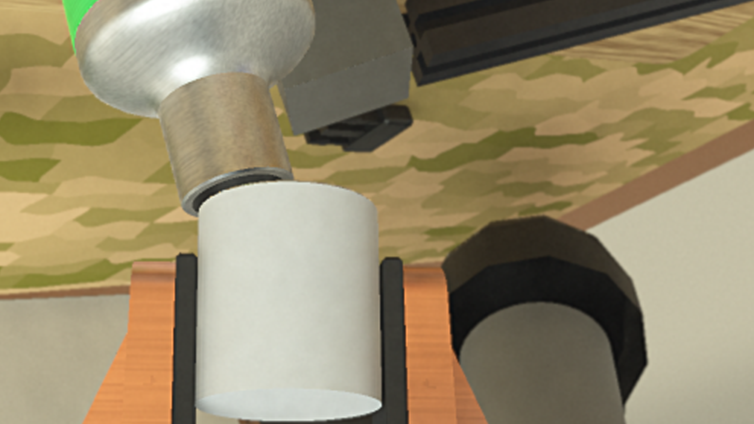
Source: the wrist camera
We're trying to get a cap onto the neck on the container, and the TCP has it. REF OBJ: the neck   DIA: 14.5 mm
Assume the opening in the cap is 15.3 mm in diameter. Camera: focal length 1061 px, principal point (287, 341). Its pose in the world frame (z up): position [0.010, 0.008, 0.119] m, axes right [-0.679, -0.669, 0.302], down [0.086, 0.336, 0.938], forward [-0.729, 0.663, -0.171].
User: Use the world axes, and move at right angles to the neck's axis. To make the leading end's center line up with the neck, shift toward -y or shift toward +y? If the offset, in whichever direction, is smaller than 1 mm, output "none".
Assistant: +y
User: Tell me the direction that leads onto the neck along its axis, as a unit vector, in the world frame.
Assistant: [-0.07, 0.00, -1.00]
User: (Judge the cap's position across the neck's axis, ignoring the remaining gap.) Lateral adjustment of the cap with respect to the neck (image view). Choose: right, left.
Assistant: Left
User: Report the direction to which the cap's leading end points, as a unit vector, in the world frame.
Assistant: [-0.25, -0.17, -0.95]
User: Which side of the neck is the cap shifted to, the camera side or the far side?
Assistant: The camera side, 14 mm.
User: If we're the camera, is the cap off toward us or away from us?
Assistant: toward us
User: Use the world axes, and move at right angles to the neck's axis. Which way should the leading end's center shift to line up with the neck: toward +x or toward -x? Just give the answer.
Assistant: -x
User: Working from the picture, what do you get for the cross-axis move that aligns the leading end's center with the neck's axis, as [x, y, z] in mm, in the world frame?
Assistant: [-7.0, 13.2, 0.5]
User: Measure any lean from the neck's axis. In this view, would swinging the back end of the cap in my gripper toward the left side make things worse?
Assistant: Yes
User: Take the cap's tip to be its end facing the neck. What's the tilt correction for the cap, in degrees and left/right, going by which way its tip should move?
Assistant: 15° left
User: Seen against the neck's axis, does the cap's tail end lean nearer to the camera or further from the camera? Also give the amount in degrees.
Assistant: Nearer, 1 deg
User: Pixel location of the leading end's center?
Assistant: (288, 213)
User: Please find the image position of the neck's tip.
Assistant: (238, 195)
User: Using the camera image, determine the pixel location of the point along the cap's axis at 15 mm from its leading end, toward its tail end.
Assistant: (288, 346)
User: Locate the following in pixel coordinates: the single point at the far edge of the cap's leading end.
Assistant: (293, 242)
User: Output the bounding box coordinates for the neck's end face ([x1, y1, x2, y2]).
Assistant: [181, 169, 294, 219]
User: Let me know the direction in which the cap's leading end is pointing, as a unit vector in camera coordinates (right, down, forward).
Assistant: [0.00, -0.97, 0.23]
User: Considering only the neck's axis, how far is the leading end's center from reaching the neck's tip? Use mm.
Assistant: 9 mm
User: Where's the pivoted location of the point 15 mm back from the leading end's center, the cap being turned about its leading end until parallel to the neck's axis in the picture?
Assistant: (323, 341)
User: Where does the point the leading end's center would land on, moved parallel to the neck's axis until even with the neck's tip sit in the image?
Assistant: (267, 139)
